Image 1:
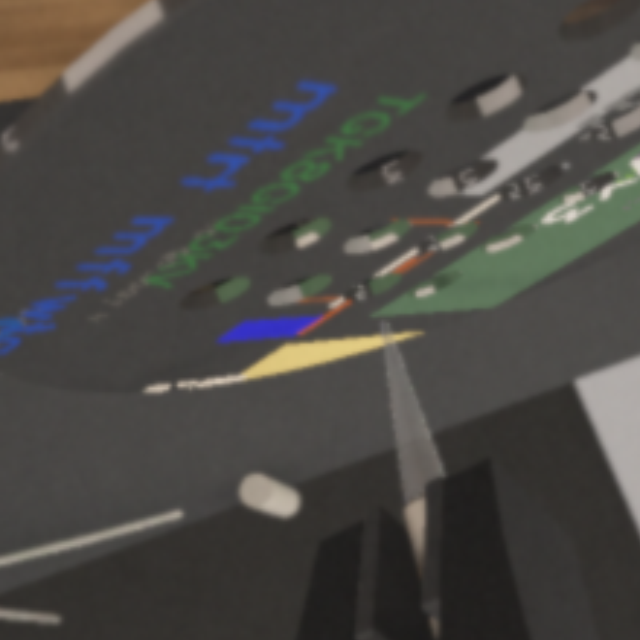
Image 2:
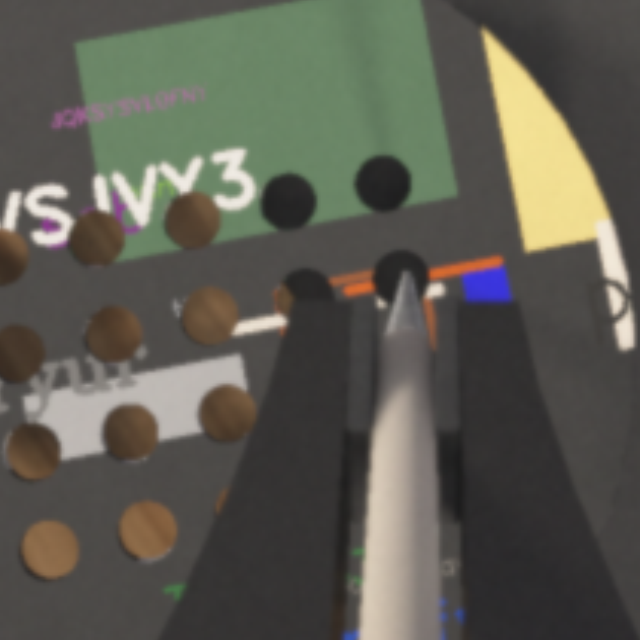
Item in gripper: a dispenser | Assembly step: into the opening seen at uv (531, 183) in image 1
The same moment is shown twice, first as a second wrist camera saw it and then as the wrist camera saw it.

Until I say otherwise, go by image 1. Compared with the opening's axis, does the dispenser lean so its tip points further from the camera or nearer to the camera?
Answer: further

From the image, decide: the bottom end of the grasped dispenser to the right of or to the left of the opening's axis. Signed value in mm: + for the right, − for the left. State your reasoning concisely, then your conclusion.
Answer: Tip at [384, 323], opening at [531, 183]
Gap along the axis ≈ 4.3 mm
Pushed straight in, it lands at [370, 290]
Its miss has a component of 189.2 px to the left
Scale that way ≈ 8.9 px/mm
Offset = 189.2 / 8.9 = 21.3 mm
Final answer: -21.3

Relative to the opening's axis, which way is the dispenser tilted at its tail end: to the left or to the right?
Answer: left

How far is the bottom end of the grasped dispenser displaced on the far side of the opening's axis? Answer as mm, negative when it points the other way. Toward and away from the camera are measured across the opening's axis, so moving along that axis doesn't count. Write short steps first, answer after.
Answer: Tip at [384, 323], opening at [531, 183]
Gap along the axis ≈ 4.3 mm
Pushed straight in, it lands at [370, 290]
Its miss has a component of 35.9 px further from the camera
Scale that way ≈ 2.47 px/mm
Offset = 35.9 / 2.47 = 14.5 mm
Final answer: 14.5
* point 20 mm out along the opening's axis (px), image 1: [608, 353]
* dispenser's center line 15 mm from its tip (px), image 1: [413, 438]
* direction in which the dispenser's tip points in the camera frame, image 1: [-0.25, -0.84, 0.48]
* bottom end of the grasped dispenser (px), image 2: [407, 274]
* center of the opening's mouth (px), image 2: [209, 316]
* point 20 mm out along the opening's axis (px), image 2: [180, 335]
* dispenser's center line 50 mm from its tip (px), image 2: [403, 484]
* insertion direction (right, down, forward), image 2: [-0.01, 0.07, 1.00]
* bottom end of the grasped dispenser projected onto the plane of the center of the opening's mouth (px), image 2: [407, 272]

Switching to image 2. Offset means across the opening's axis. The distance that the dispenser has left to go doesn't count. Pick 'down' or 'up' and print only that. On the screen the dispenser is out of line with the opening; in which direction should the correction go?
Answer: down

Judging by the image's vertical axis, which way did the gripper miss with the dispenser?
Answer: Up
